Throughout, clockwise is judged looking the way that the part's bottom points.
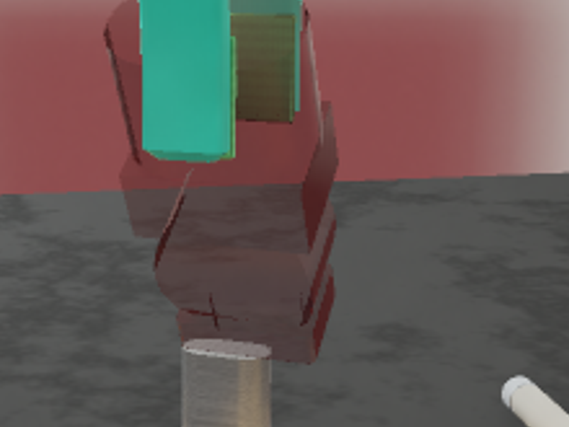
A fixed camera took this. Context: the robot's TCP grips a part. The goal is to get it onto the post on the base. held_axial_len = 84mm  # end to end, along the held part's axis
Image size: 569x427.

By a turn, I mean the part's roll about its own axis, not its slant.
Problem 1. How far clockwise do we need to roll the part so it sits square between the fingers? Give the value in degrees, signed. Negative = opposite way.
0.3
